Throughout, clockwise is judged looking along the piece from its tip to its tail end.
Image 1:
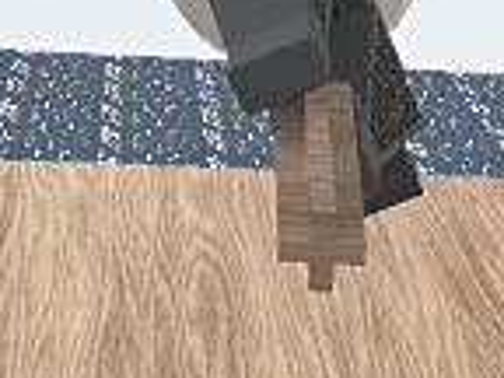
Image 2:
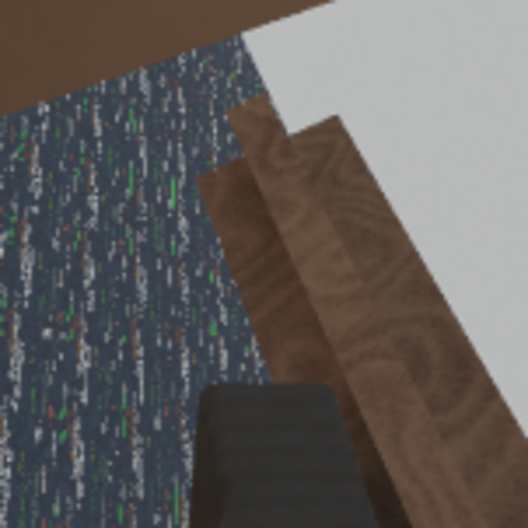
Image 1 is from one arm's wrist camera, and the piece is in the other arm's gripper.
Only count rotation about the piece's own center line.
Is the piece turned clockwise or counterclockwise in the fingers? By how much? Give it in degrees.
26° clockwise
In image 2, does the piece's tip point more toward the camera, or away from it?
away
